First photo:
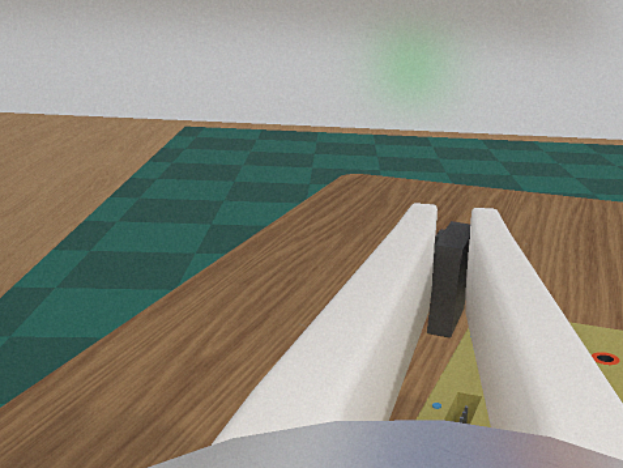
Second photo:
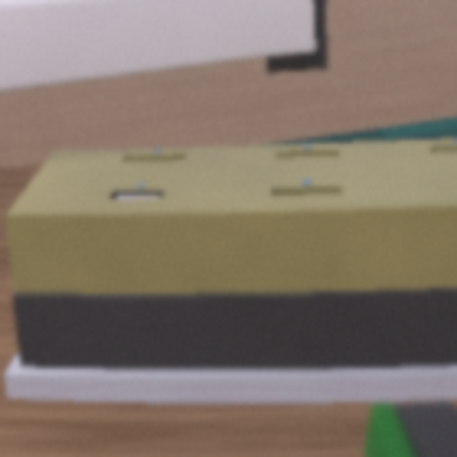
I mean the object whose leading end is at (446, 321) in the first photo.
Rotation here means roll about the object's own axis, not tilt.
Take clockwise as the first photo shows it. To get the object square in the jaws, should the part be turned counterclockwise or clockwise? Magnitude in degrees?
Counterclockwise, 9°
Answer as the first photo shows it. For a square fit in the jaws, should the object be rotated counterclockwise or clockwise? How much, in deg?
Counterclockwise, 9°
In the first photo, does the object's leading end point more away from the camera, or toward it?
Away
